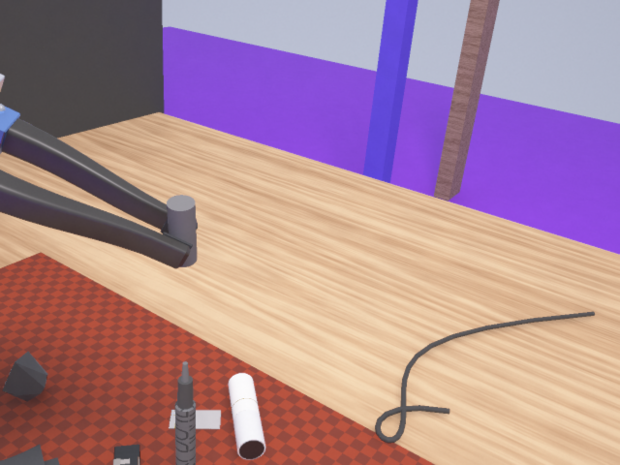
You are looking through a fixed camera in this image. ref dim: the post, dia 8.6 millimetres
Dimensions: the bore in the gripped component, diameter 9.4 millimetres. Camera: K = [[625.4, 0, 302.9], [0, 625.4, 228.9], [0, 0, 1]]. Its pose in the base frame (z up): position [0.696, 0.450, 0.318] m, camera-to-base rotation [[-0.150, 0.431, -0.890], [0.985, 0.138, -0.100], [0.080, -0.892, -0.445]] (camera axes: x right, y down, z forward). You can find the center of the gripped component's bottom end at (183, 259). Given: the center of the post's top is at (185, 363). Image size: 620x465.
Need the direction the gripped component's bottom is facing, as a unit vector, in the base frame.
[-0.18, -0.02, -0.98]
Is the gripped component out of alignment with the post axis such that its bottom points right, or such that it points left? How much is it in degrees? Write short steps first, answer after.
Bottom at (183, 259)
30 mm back along its center line: (181, 206)
If it were straight, that would be at (183, 200)
The difference has a component of 2.4 px left
At about 2.3 px/mm, that's 2.4 / 2.3 = 1.0 mm
Its upper end leans asin(1.0 / 30) = 2° that way, so its bottom points right
Final answer: 2° right
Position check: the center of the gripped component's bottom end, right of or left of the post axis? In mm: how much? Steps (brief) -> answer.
Bottom at (183, 259), post at (185, 363)
Gap along the axis ≈ 62.9 mm
Pushed straight on, it lands at (184, 365)
Its miss has a component of 0.7 px left
Scale that way ≈ 1.98 px/mm
Offset = 0.7 / 1.98 = 0.4 mm
Final answer: 0.4 mm left
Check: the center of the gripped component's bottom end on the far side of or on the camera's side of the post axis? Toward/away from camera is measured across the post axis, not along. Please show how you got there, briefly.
Bottom at (183, 259), post at (185, 363)
Gap along the axis ≈ 62.9 mm
Pushed straight on, it lands at (184, 365)
Its miss has a component of 2.8 px towards the camera
Scale that way ≈ 1.25 px/mm
Offset = 2.8 / 1.25 = 2.2 mm
Final answer: camera's side
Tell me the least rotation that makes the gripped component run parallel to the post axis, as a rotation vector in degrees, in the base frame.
[1, -11, 0]
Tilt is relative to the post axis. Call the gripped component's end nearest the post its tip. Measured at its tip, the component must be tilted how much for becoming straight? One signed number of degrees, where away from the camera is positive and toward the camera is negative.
-10°
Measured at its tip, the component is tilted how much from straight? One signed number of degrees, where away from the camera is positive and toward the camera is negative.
+10°
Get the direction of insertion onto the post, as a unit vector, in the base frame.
[0.00, 0.00, -1.00]
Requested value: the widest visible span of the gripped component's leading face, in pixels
27
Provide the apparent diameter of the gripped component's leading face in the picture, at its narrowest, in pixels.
17
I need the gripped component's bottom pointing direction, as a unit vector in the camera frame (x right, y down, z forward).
[-0.07, 0.79, 0.60]
